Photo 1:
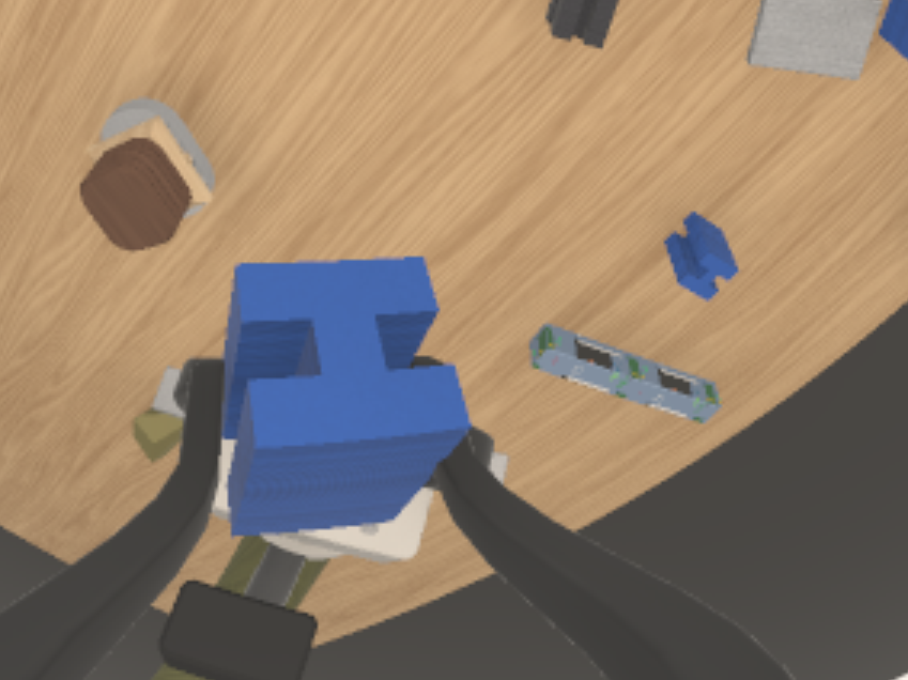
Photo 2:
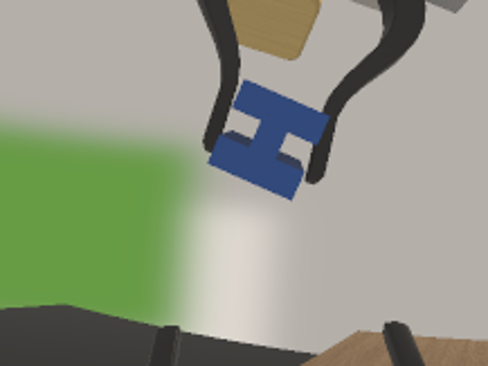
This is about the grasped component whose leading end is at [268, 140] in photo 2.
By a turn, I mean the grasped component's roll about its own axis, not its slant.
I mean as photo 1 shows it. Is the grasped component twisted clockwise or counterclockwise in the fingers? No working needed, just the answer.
Counterclockwise
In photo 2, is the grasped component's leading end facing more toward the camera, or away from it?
Toward
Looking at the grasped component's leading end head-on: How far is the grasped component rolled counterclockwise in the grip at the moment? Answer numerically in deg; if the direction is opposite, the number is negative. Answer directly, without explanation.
-6.1
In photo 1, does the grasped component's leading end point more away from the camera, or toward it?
Away
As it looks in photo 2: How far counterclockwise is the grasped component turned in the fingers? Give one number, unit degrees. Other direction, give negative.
-6.1
